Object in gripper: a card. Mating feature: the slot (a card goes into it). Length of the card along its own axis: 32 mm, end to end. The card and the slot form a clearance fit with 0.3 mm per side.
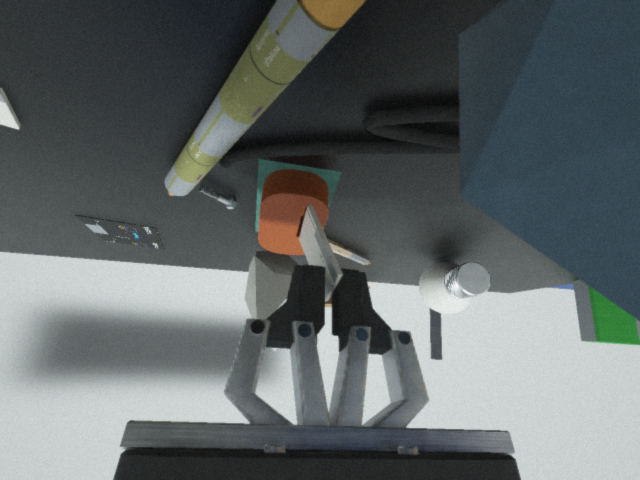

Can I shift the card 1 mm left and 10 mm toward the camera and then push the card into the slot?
No. That move goes the wrong way. Swing the card's tail end 22° left, pivoting on its leading end. Shift the card 1 mm left and 10 mm away from the camera. Then push it straight in.
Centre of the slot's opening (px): (302, 223)
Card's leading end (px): (305, 222)
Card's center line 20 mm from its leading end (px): (321, 262)
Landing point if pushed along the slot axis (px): (305, 210)
